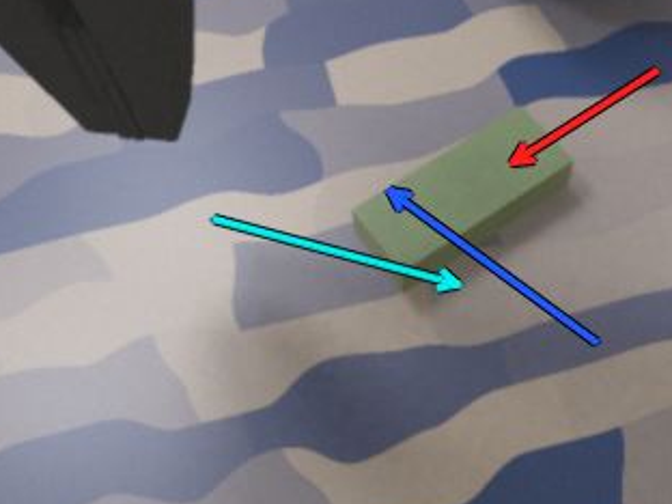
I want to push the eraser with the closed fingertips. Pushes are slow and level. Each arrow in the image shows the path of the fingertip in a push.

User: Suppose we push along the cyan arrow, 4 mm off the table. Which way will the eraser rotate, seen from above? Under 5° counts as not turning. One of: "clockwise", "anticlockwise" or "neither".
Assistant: anticlockwise

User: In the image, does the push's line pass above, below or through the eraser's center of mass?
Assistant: Below it

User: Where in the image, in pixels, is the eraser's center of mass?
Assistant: [463, 196]

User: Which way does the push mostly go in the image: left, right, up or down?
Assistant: right

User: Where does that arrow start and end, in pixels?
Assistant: From [215, 219] to [457, 284]
